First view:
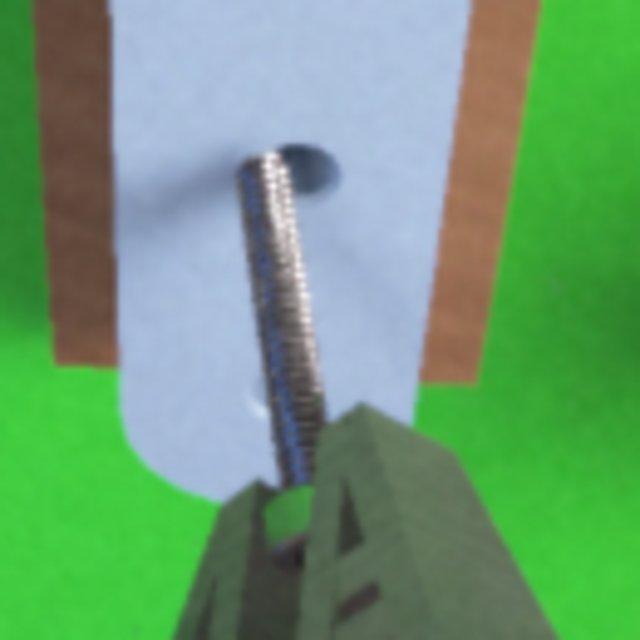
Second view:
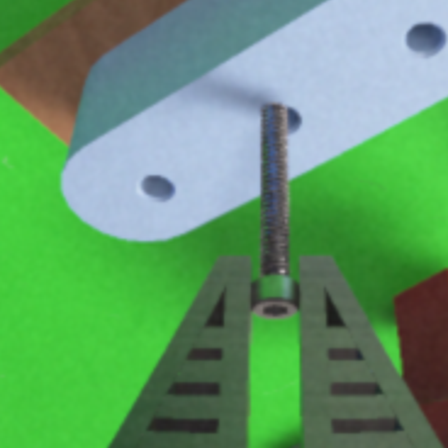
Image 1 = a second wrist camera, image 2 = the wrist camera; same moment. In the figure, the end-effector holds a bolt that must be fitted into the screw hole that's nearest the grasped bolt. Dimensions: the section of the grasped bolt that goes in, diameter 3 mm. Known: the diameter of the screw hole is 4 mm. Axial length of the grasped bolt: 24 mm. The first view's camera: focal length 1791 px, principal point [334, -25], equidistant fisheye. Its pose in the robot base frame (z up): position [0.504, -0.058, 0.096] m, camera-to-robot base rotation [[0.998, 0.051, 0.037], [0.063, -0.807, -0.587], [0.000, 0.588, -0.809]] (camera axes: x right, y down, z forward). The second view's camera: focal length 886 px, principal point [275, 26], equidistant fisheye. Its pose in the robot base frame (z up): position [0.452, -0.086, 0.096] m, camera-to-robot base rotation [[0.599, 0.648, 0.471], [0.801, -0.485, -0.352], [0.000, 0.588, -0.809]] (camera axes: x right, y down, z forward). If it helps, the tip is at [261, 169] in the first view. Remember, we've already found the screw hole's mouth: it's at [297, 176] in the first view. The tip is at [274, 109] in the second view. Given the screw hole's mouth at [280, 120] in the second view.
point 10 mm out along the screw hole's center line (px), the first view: [294, 308]
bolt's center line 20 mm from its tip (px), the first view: [308, 481]
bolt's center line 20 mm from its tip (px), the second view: [275, 271]
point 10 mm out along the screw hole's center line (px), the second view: [280, 185]
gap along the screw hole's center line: 0 mm
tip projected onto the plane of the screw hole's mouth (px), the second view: [274, 106]
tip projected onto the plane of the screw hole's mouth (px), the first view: [261, 164]
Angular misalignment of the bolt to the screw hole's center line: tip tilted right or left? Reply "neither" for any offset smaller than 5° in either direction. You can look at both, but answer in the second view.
neither
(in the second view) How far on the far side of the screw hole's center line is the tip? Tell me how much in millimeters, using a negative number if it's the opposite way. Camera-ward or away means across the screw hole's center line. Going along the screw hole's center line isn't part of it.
-2
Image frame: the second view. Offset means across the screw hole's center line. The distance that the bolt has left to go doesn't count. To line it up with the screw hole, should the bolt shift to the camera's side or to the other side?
the other side
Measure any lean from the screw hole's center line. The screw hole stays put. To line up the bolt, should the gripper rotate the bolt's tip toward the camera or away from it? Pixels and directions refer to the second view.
Rotate the tip 10° away from the camera.
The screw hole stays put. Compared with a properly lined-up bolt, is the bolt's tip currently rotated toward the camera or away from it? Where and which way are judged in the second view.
The tip is rotated 10° toward the camera.
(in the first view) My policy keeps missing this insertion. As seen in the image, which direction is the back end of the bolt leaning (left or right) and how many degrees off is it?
Right, 8 degrees
